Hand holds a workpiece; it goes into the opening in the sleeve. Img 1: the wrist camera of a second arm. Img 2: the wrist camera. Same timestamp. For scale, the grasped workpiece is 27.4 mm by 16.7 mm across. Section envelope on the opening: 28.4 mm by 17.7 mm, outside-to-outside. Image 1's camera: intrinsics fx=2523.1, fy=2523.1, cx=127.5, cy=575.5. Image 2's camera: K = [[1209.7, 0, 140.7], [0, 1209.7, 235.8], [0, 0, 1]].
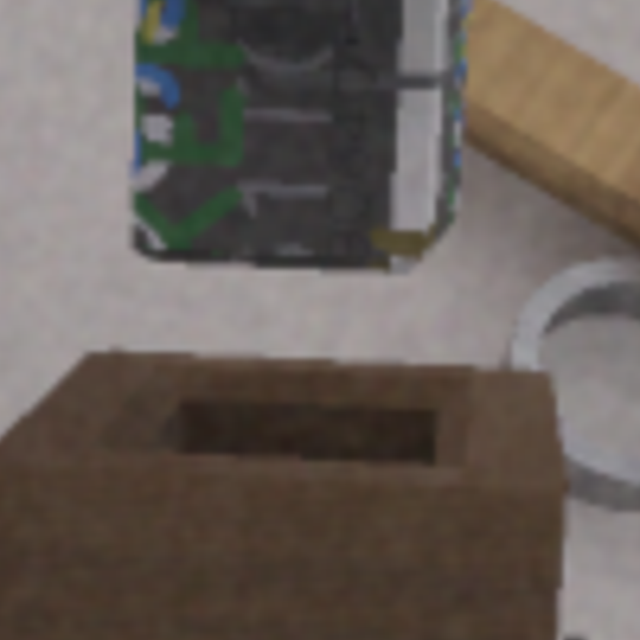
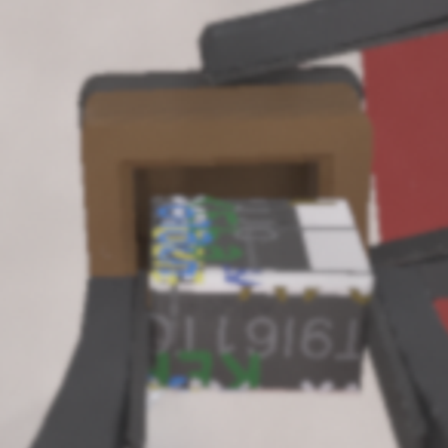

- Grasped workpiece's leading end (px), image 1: [306, 245]
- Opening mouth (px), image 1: [296, 410]
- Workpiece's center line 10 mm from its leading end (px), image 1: [312, 80]
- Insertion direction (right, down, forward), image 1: [-0.02, 0.97, 0.24]
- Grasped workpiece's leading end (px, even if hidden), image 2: [245, 250]
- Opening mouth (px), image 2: [226, 223]
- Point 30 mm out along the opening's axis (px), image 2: [237, 314]
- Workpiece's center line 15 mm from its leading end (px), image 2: [252, 297]
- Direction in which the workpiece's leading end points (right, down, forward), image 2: [0.02, -0.41, 0.91]
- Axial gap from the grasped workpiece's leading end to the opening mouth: 10.7 mm
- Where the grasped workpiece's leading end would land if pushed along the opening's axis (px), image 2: [241, 220]
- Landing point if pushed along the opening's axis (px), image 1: [298, 416]

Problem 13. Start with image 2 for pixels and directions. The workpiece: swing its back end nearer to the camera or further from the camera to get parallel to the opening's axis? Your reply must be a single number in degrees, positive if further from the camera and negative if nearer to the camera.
0

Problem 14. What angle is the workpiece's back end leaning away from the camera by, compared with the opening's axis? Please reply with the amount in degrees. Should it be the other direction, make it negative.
0

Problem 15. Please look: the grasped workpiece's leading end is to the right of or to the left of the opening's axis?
Right

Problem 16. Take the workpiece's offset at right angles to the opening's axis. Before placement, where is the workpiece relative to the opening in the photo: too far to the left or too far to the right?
It's too far to the right.

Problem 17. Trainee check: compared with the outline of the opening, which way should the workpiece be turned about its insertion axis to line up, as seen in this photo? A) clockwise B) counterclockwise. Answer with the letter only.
B

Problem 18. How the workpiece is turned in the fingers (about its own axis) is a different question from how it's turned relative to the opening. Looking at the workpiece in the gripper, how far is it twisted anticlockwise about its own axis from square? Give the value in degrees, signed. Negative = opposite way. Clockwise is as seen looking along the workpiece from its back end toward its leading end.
-3

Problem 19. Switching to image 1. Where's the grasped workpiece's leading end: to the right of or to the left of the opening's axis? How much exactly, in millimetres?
0.2 mm right
